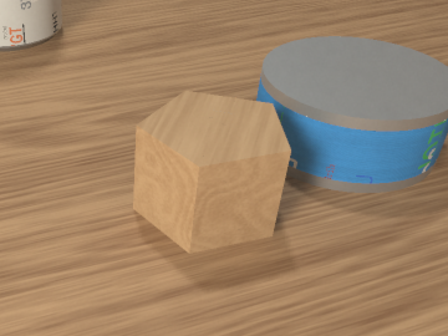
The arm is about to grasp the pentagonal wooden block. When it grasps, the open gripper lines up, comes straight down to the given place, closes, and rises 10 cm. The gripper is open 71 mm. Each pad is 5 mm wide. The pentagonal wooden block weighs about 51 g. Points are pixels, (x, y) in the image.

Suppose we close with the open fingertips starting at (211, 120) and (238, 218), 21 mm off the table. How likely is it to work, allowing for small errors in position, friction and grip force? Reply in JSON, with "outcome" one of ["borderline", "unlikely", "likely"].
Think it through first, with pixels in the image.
Way in: clear.
The fingers overlap it by 18 mm from their tips.
Width at the pads: 49 mm
Once gripped, the pads press on it about 20° from head-on.
Weight: about 51 g
Center of mass: (210, 169), 5 mm horizontally from the middle of where it's gripped
The pads can hold that.
Answer: {"outcome": "likely"}
